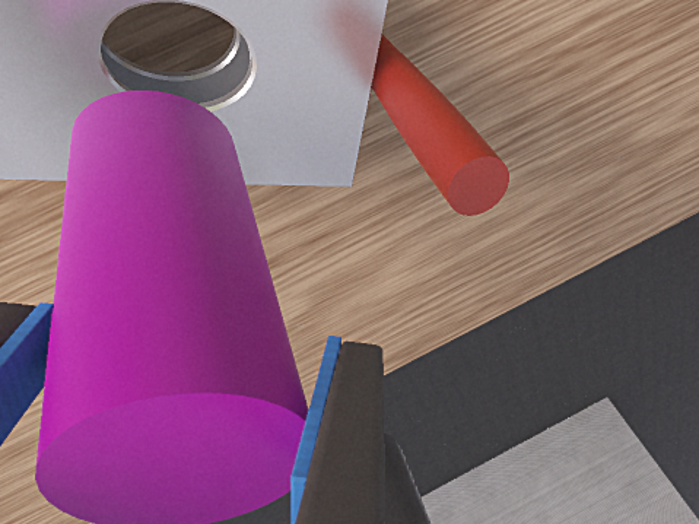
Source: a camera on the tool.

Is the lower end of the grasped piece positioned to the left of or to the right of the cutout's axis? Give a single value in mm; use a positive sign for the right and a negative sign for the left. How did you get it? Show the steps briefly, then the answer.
Leading end at [157, 146], cutout at [180, 60]
Gap along the axis ≈ 30.7 mm
Pushed straight in, it lands at [141, 93]
Its miss has a component of 48.0 px to the left
Scale that way ≈ 3.65 px/mm
Offset = 48.0 / 3.65 = 13.2 mm
=> -13.2
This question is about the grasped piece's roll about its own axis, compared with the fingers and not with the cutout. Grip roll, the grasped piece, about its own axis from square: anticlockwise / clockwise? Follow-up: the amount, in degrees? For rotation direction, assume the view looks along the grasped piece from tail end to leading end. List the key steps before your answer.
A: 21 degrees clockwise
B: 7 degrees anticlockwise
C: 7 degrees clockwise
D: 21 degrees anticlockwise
Across its leading end, its midline runs from [72, 138] to [234, 153]
Square in the fingers, that would run from [73, 147] to [234, 145]
So it's rolled about 7° clockwise
=> C
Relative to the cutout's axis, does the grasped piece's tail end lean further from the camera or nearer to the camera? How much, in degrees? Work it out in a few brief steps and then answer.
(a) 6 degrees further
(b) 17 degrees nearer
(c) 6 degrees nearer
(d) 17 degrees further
Leading end at [157, 146]
50 mm back along its center line: [166, 245]
If it were straight, that would be at [189, 261]
The difference has a component of 19.7 px nearer to the camera
At about 3.82 px/mm, that's 19.7 / 3.82 = 5.2 mm
Its tail end leans asin(5.2 / 50) = 6° that way, so its leading end points further from the camera
=> c
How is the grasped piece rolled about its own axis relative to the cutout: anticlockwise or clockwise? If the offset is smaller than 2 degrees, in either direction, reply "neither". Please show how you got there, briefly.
Across its leading end, its midline runs from [72, 138] to [234, 153]
Matched to the cutout, that would run from [72, 139] to [234, 152]
So it's rolled about 1° clockwise
=> neither
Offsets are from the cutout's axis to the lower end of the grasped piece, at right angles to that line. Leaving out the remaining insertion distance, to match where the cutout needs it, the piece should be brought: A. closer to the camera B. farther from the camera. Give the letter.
A
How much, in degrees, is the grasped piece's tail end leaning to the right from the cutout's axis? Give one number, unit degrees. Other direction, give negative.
-4
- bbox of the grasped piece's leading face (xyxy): [72, 90, 234, 196]
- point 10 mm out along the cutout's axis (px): [186, 75]
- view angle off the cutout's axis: 24 degrees
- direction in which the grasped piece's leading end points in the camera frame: [-0.35, -0.63, 0.70]
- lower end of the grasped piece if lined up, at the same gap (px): [200, 110]
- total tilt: 7 degrees
